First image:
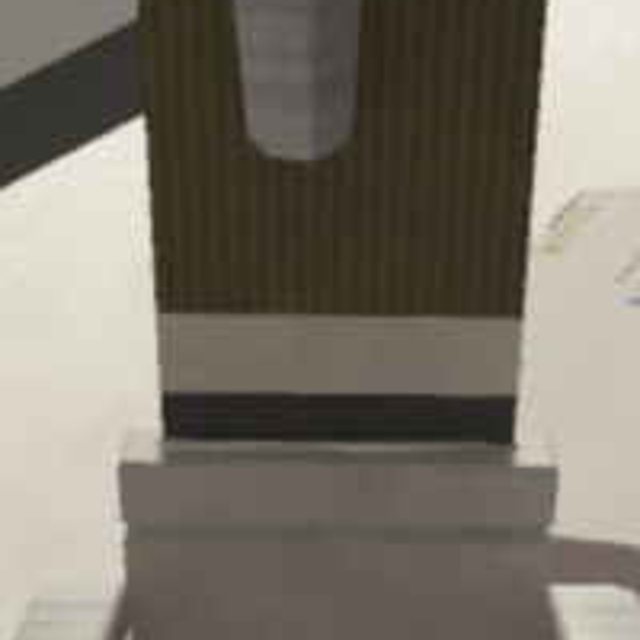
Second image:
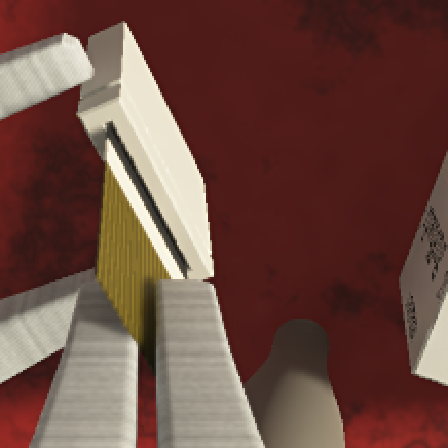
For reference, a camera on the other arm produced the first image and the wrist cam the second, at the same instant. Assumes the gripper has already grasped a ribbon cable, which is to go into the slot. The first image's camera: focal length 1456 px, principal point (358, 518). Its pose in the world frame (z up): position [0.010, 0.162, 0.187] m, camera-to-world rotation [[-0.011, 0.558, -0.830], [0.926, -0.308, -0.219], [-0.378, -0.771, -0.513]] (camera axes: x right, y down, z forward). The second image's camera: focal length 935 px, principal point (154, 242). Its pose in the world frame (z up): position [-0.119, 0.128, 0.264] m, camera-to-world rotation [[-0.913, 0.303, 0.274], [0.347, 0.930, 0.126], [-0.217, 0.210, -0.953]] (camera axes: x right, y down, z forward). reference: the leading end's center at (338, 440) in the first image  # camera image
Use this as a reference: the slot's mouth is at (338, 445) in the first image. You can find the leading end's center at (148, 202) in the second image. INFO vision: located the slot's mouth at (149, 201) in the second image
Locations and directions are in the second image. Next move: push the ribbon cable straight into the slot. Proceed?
Yes. It's lined up and straight, so slide it straight in.

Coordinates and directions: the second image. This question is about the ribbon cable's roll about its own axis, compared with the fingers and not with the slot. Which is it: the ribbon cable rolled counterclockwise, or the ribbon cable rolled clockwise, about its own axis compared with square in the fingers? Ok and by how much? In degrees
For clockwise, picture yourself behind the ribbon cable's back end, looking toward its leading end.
Counterclockwise, 25 degrees

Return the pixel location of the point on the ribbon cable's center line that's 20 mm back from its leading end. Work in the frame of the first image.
(341, 176)

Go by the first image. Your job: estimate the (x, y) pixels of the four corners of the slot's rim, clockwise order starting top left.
(162, 441), (513, 444), (515, 450), (161, 446)

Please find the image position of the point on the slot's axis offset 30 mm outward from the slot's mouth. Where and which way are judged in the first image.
(342, 30)

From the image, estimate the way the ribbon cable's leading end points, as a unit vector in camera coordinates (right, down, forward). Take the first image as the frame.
[-0.02, 0.87, 0.49]

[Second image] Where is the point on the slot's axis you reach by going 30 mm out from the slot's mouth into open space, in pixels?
(149, 328)

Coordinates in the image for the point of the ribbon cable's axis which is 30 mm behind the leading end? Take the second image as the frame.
(149, 331)

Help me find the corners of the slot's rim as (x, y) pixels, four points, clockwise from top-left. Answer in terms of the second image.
(105, 126), (111, 123), (189, 269), (183, 271)

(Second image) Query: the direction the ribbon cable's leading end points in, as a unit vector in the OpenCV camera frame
[-0.01, -0.53, 0.85]

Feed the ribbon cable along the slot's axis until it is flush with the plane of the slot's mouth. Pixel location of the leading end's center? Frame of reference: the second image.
(148, 201)

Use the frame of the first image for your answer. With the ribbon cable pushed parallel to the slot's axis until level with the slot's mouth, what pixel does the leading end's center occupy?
(338, 446)

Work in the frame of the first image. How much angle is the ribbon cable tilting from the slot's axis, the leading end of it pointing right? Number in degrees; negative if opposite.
0
